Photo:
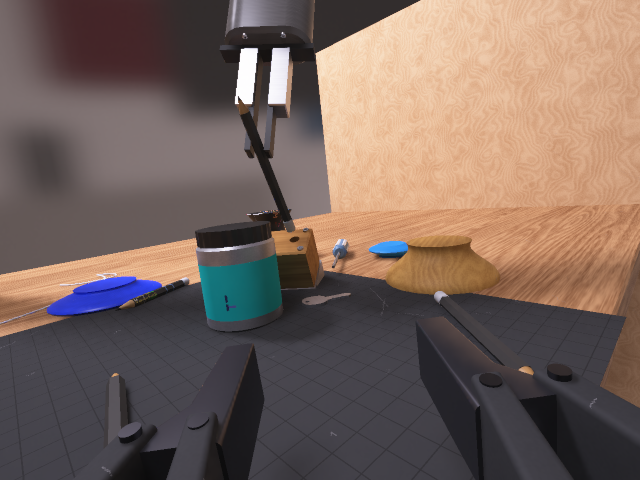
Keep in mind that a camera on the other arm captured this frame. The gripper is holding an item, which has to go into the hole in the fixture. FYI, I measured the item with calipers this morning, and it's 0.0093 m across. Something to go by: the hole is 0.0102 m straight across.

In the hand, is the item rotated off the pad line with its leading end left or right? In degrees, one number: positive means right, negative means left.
15

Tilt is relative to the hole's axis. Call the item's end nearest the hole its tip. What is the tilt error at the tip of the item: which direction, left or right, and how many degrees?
Right, 6°

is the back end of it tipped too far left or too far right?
left

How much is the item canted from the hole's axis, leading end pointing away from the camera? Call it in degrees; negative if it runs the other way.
-2

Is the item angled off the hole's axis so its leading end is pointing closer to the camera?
Yes

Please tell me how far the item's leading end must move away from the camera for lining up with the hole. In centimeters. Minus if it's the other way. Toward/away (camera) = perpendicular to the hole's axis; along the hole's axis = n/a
0.15

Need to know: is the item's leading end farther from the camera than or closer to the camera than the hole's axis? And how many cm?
0.15 cm closer

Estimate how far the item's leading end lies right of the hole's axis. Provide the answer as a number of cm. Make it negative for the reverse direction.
-0.06

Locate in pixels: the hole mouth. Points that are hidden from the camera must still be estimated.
(294, 239)

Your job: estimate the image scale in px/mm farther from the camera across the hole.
0.5

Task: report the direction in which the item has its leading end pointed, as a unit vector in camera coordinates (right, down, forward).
[0.28, 0.80, 0.53]

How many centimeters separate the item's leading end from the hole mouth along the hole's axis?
1.19 cm

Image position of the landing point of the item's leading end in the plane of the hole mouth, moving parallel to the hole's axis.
(294, 240)

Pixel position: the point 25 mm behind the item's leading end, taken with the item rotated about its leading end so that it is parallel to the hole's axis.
(285, 208)
